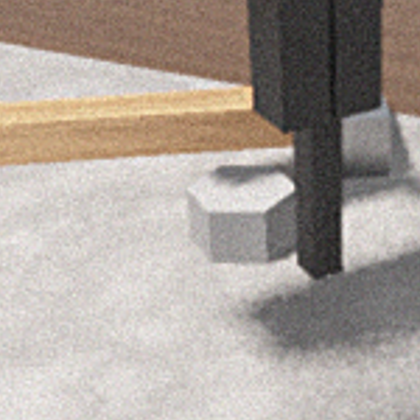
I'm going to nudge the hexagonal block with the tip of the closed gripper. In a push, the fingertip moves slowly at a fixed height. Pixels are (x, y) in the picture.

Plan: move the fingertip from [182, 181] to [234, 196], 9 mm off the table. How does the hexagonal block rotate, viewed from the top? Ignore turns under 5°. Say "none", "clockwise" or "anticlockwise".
clockwise

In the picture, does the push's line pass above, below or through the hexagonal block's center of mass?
Above it

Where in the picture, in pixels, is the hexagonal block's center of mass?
[242, 213]

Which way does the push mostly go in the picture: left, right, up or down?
right
